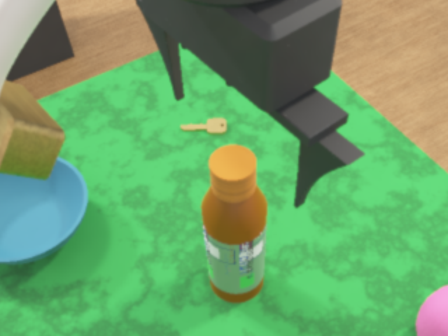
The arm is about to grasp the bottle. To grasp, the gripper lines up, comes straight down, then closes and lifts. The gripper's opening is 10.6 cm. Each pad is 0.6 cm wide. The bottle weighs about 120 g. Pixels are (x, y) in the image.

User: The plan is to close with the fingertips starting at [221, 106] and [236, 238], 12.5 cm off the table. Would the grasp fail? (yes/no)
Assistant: no
